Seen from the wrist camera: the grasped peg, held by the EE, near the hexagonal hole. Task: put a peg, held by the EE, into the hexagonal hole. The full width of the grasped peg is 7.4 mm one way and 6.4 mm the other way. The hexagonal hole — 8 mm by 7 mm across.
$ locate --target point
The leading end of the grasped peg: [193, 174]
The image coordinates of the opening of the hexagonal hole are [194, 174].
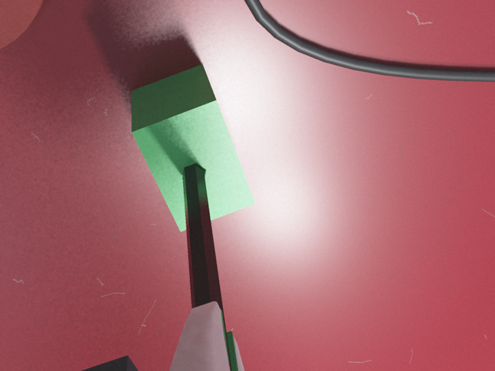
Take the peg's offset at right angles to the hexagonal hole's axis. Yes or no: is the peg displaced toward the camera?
Yes

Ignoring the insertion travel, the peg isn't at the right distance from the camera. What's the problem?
It's too close to the camera.

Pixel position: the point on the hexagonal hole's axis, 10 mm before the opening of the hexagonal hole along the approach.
[197, 189]

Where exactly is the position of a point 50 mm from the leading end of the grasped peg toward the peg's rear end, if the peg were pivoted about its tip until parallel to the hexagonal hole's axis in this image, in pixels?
[214, 273]

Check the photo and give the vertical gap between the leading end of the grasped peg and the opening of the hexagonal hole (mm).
1 mm

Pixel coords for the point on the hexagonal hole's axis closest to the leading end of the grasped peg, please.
[194, 176]

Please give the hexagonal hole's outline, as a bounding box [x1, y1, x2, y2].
[183, 164, 205, 184]

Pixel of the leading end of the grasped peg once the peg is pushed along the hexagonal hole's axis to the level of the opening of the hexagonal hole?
[192, 172]

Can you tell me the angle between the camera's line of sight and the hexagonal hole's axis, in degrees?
29.6°

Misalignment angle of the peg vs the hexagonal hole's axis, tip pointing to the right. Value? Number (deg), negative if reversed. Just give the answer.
3.1

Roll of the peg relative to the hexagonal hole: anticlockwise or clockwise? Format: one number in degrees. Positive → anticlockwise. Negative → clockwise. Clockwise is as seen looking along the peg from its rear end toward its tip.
0.0
